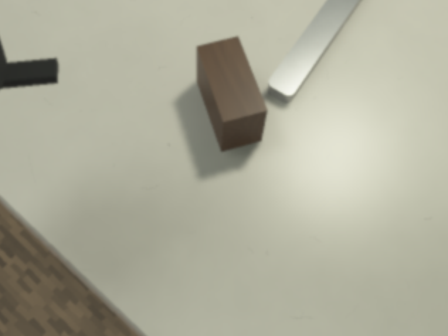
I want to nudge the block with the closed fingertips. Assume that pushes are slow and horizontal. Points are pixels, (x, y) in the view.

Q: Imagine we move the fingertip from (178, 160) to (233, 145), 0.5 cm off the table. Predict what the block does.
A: It slides, and turns counterclockwise by about 40° (seen from above).
